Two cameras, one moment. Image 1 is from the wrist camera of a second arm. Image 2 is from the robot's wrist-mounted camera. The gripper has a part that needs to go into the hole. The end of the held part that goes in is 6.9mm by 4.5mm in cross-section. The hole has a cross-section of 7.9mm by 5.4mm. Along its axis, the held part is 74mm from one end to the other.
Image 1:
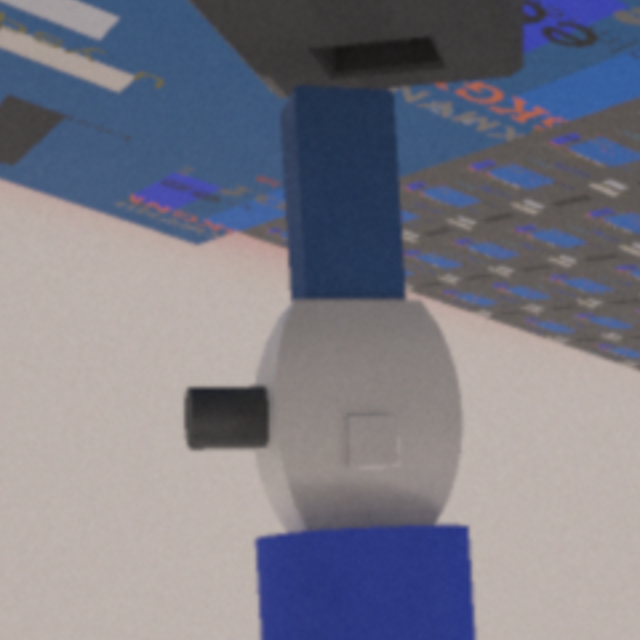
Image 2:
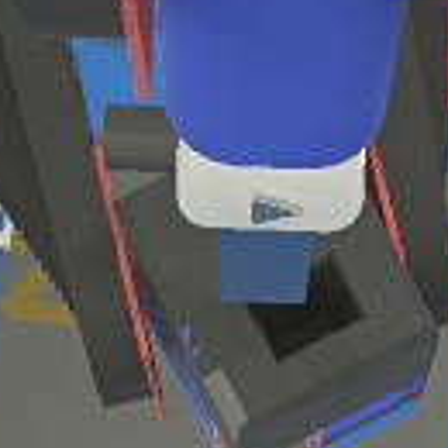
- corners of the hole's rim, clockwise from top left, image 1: [314, 50], [427, 38], [441, 66], [334, 77]
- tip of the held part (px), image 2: [262, 276]
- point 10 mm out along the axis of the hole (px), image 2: [306, 265]
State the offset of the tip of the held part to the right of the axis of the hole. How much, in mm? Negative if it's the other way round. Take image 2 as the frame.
-3.5
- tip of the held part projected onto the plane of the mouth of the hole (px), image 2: [263, 291]
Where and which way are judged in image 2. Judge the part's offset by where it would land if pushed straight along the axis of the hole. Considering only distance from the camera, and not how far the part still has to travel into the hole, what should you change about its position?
Move it closer to the camera
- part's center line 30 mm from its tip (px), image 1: [361, 537]
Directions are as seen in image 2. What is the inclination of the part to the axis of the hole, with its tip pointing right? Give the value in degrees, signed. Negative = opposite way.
-2
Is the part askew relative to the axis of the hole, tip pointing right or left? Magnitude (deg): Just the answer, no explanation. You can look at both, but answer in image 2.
left, 2°
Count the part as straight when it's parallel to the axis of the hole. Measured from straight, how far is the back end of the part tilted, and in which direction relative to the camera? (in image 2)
4°, away from the camera
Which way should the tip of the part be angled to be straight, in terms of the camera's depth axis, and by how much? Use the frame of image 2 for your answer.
Away from the camera, 4°
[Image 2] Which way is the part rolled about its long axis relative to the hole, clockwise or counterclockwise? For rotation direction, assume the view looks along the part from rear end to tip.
clockwise
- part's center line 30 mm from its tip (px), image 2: [275, 78]
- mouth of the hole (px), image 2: [304, 308]
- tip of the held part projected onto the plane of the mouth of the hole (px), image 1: [335, 47]
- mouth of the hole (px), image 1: [379, 58]
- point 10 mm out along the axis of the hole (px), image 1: [380, 202]
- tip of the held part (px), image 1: [335, 99]
